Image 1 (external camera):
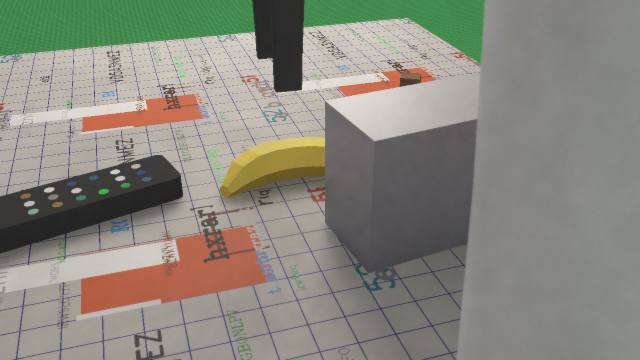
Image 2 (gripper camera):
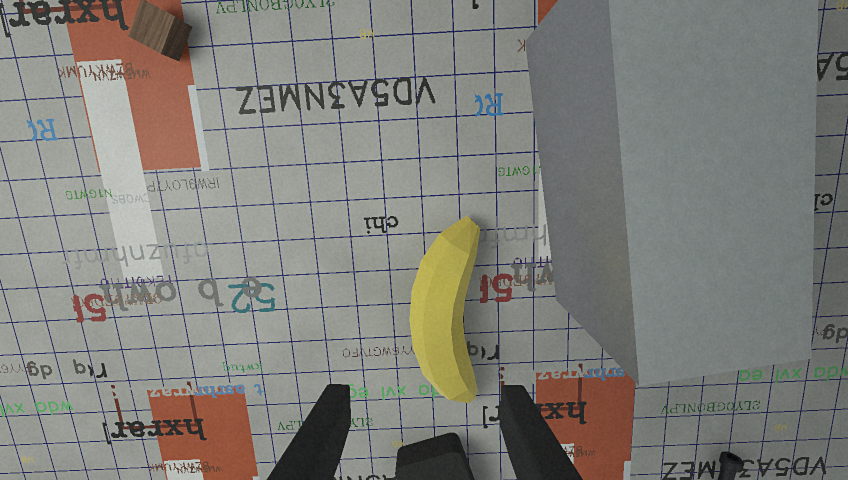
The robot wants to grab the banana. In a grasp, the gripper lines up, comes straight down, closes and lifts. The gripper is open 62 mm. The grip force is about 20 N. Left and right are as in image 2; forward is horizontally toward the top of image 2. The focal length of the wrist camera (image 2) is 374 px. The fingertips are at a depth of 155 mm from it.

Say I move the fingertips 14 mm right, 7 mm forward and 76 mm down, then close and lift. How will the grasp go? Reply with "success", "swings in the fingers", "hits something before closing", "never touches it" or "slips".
success

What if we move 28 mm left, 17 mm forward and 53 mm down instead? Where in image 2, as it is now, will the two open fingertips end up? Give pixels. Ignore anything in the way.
(318, 314) and (431, 315)
